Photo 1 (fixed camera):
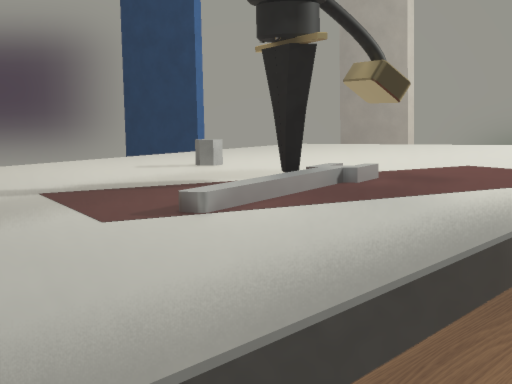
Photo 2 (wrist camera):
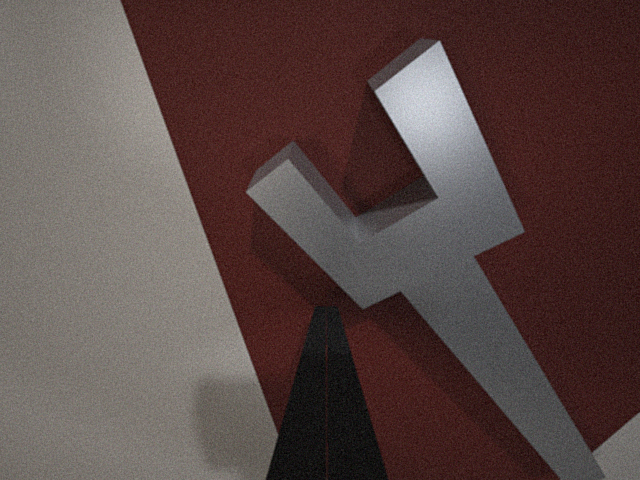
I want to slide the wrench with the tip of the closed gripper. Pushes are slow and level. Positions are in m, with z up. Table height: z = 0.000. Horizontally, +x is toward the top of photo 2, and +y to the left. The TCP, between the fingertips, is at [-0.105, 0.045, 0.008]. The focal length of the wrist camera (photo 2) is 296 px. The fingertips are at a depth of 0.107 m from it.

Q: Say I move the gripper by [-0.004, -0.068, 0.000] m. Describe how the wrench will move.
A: It slides, and turns clockwise by about 10° (seen from above).

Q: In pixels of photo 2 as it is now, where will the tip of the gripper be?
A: [512, 325]

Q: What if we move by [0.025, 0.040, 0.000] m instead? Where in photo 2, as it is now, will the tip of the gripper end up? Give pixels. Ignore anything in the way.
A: [200, 262]

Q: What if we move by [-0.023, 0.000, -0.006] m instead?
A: [325, 342]
